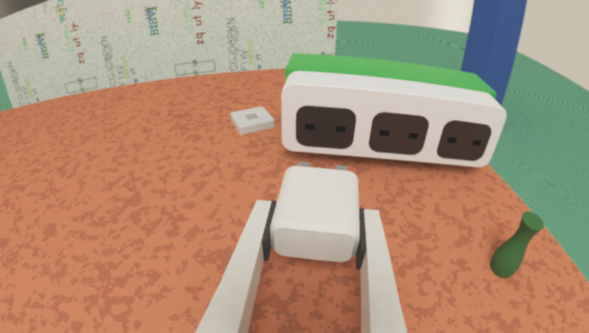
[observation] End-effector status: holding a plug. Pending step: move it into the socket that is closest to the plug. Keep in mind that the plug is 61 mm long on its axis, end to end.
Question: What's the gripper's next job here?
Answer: It's lined up and straight, so guide it straight in.
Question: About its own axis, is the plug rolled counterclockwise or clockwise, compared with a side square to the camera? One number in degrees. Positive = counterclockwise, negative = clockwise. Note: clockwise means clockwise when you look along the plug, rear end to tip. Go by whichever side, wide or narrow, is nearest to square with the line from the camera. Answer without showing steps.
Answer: +1.2
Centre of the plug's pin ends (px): x=322, y=166
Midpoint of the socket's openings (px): x=325, y=128
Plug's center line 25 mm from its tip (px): x=319, y=193
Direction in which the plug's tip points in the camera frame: [0.14, -0.58, 0.80]
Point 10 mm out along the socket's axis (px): x=324, y=135
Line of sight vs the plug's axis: 35.9 degrees
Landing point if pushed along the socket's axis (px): x=325, y=128
